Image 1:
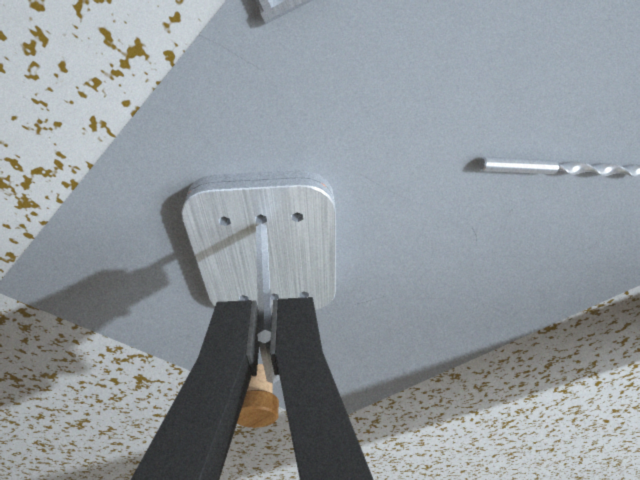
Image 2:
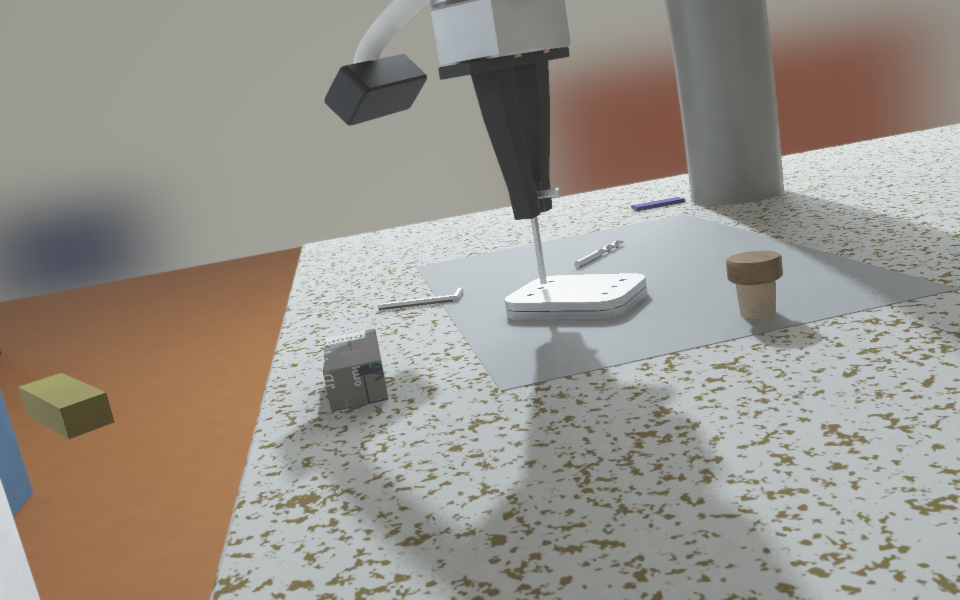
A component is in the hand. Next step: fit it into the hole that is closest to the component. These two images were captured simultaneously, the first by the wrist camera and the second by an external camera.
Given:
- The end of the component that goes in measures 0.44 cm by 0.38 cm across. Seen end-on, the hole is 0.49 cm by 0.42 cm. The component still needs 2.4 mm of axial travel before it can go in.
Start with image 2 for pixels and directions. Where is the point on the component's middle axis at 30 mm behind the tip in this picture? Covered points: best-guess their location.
[536, 232]
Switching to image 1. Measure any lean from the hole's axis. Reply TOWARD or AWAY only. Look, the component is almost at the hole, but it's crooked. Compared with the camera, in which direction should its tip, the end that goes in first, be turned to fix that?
TOWARD
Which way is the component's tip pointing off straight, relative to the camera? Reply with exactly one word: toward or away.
away
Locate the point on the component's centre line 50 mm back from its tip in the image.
[265, 339]
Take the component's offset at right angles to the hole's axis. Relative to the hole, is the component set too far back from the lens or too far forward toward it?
Too far back from the lens, 2.2 mm.
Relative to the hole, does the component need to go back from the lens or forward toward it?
Forward toward the lens, 2.2 mm.
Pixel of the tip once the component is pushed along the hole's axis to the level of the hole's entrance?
[261, 223]
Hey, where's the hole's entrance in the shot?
[261, 219]
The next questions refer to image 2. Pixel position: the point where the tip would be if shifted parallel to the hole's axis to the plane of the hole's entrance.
[544, 288]
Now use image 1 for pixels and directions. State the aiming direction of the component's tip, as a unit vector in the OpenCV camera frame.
[-0.14, -0.63, 0.76]
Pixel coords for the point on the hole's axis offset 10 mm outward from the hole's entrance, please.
[259, 237]
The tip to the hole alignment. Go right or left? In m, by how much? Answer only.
Left, 0.0004 m
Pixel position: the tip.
[261, 228]
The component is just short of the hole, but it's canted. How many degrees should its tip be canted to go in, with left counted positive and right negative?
-4°
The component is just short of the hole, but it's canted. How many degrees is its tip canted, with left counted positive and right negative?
+4°
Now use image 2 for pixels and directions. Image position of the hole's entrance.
[540, 288]
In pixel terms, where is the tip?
[543, 284]
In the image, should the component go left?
Yes
